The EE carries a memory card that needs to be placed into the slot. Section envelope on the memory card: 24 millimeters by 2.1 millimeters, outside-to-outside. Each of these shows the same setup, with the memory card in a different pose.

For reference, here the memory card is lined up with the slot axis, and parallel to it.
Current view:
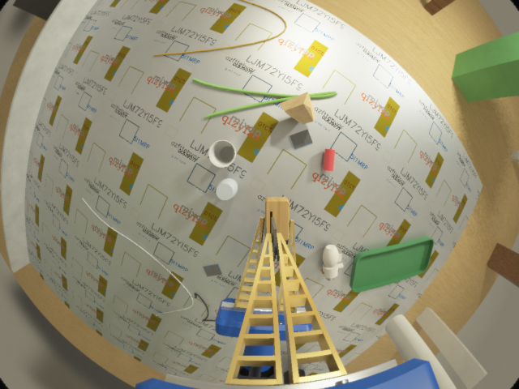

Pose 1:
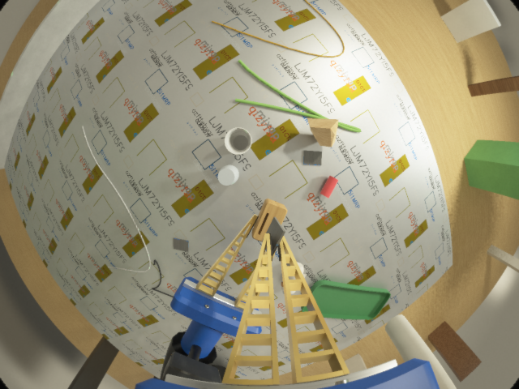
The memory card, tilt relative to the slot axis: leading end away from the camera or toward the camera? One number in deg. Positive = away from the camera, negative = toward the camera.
-3.6

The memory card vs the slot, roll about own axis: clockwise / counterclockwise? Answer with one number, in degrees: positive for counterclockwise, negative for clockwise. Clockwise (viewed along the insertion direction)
-2.3

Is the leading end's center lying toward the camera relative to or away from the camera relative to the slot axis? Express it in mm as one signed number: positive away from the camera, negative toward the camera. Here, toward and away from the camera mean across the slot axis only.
-3

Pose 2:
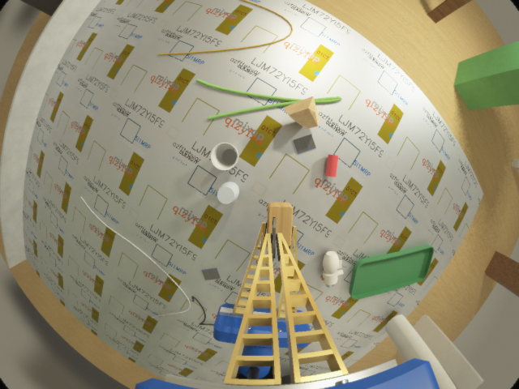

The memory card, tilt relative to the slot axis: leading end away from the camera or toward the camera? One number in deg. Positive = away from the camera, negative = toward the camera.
3.2

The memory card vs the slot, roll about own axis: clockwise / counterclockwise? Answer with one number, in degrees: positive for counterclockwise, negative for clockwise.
1.6

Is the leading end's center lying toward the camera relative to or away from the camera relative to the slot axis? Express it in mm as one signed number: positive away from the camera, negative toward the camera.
-3

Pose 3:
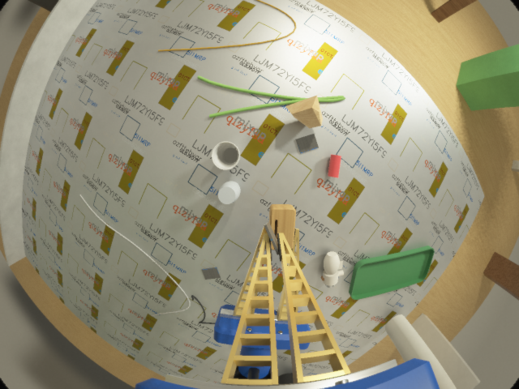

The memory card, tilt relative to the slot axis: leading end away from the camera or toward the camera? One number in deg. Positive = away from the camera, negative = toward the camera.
14.1

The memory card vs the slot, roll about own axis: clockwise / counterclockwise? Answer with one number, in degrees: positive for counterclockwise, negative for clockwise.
26.5

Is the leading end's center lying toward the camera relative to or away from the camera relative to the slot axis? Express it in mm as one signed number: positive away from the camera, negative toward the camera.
-2

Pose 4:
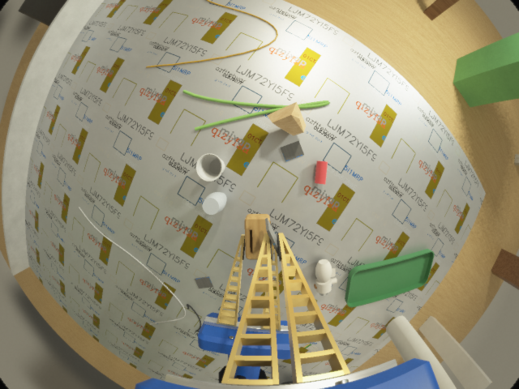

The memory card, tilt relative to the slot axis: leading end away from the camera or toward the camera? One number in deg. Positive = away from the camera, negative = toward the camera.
-2.4

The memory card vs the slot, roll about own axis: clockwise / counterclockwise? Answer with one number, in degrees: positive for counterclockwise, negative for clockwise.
23.8

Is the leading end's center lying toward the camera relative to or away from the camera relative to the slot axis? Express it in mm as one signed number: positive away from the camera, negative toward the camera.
-15

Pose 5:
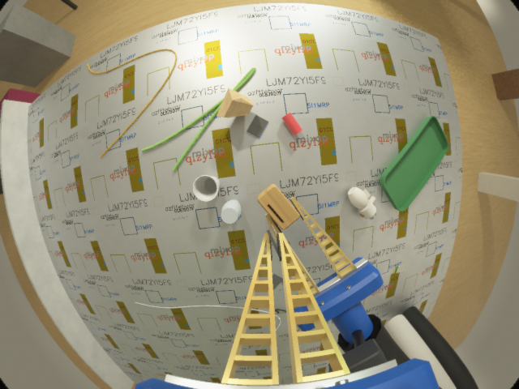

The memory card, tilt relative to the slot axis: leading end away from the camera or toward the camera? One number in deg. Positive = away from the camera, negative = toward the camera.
0.7

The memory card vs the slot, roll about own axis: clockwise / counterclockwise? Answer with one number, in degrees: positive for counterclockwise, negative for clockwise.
-16.0

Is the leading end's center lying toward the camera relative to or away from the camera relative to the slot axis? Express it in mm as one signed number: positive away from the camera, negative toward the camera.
8

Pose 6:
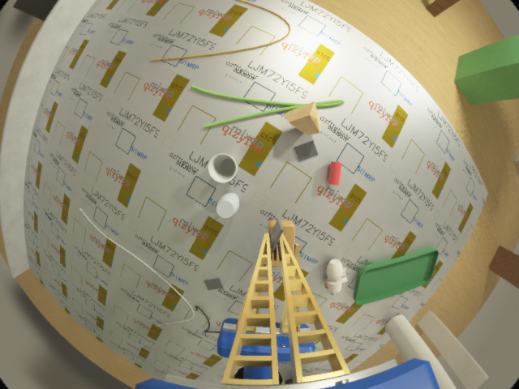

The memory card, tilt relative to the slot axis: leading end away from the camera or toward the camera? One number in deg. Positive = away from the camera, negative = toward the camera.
0.8

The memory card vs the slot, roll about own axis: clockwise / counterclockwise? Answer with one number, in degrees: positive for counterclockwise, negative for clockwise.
-22.6

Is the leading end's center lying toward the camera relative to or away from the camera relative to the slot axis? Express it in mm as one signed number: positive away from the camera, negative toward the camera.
-19
